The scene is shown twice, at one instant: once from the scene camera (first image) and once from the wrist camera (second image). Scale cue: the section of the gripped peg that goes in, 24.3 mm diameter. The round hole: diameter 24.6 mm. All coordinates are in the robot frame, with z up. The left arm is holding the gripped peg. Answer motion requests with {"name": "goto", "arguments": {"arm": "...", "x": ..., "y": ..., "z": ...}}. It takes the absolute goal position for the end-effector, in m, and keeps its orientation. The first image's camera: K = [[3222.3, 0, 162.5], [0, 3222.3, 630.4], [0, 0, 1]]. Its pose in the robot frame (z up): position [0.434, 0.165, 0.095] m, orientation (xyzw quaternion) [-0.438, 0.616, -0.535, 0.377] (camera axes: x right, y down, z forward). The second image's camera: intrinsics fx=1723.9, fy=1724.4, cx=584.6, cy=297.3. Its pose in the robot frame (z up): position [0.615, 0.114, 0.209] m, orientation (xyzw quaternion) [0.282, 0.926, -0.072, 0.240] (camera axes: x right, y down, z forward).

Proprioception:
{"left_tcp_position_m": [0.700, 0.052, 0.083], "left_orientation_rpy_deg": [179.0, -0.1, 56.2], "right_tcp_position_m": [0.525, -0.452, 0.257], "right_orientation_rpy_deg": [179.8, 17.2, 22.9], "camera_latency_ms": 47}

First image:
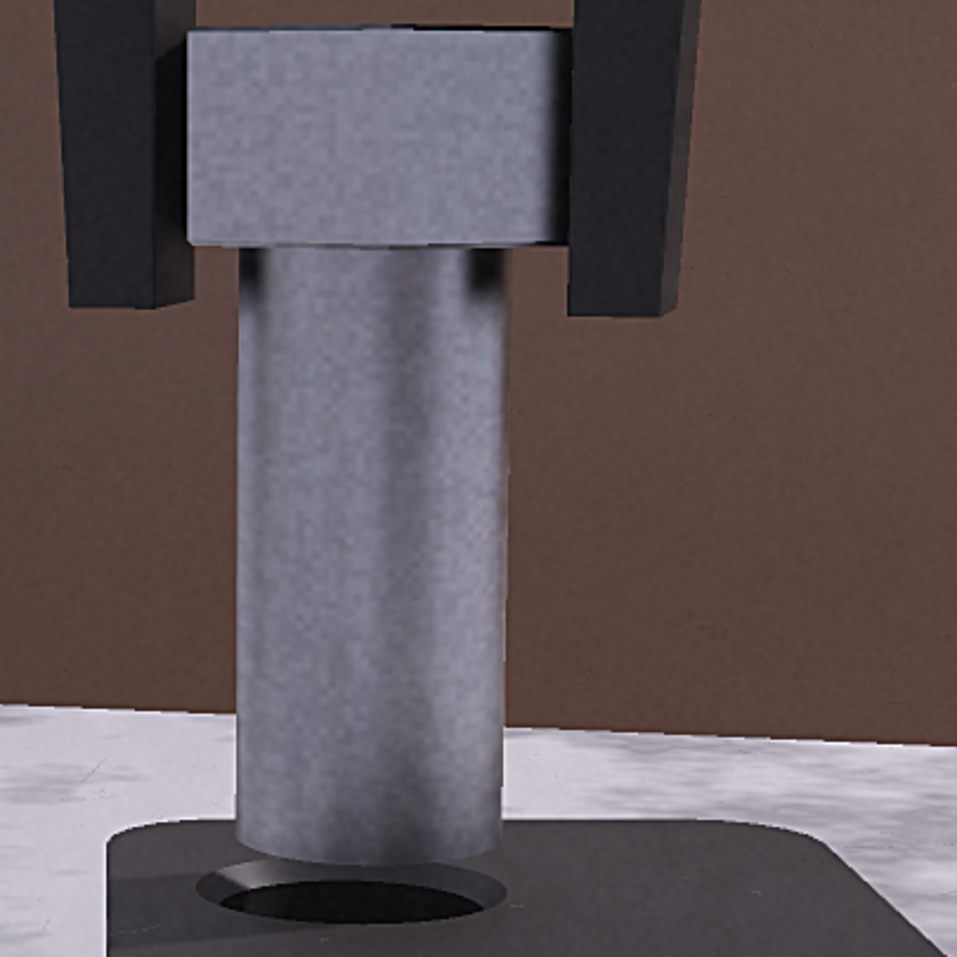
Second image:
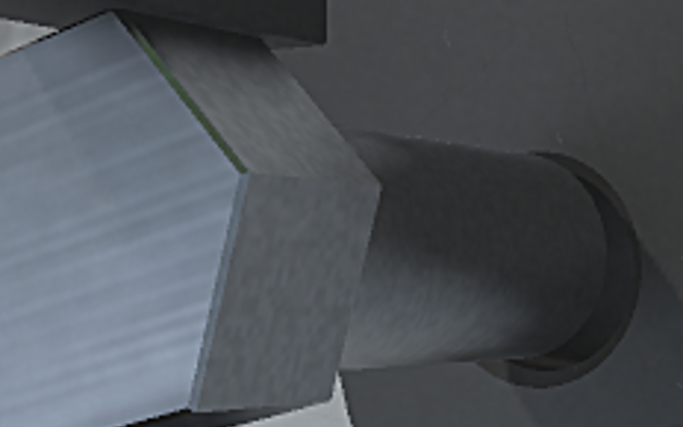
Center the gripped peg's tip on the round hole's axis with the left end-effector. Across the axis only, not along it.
{"name": "goto", "arguments": {"arm": "left", "x": 0.701, "y": 0.053, "z": 0.083}}

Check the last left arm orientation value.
[179.0, -0.1, 56.2]
